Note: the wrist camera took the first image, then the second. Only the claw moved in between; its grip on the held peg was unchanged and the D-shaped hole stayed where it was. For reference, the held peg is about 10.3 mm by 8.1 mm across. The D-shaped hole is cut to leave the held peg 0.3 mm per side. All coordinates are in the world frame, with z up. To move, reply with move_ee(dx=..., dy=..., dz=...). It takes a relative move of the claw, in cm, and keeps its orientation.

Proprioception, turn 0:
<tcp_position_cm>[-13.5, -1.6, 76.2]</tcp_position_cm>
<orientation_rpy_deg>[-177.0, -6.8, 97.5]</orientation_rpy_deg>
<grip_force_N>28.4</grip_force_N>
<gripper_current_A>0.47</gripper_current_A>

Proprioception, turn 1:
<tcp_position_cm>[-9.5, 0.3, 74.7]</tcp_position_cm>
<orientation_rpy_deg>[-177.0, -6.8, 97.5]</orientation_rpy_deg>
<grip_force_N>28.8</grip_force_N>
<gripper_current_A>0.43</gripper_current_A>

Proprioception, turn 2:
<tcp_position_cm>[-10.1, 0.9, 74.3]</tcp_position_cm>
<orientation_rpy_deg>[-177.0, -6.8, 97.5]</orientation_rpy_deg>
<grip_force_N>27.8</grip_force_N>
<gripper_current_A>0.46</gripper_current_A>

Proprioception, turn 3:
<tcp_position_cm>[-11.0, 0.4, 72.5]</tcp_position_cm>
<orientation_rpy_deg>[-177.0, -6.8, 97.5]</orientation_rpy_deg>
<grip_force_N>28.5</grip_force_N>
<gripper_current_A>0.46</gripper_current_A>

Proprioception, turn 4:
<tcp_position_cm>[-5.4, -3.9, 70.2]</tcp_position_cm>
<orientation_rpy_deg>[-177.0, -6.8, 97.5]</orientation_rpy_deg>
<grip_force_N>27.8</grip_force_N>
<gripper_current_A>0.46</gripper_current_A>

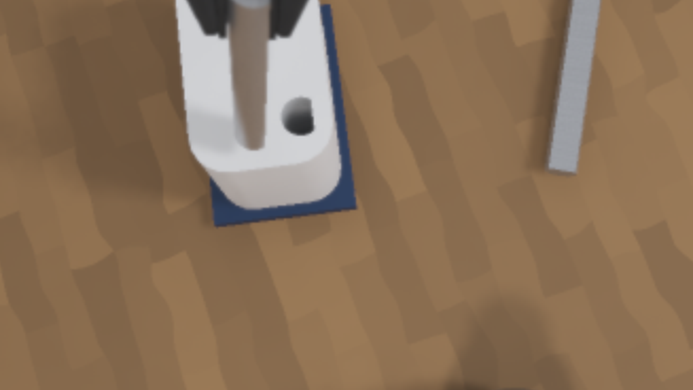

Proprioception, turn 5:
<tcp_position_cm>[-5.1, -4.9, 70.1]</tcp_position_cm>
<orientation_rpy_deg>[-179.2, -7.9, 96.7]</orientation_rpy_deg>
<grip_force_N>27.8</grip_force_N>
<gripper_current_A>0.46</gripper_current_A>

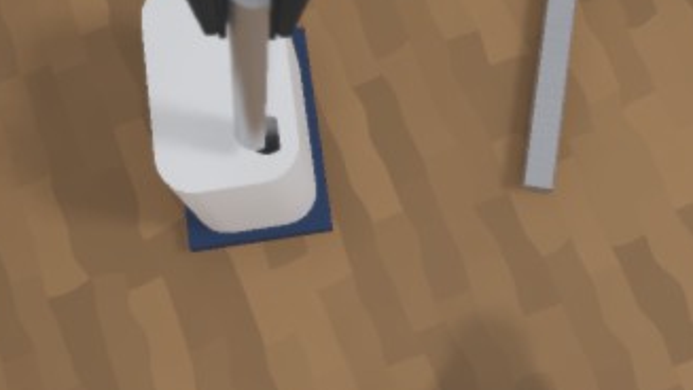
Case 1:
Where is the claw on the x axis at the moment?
-5.1 cm
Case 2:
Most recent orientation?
[-179.2, -7.9, 96.7]
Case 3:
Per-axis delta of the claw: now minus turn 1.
[4.4, -5.2, -4.6]
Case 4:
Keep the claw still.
move_ee(dx=0.0, dy=0.0, dz=0.0)
